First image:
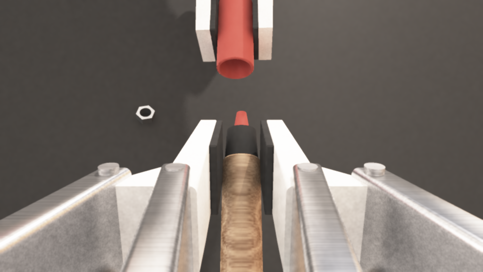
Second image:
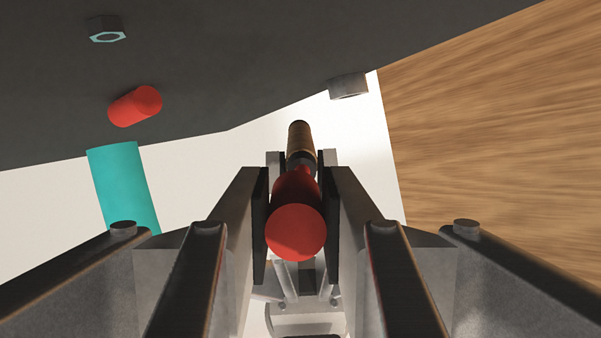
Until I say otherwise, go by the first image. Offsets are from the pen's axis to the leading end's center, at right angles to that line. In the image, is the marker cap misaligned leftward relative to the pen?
Yes
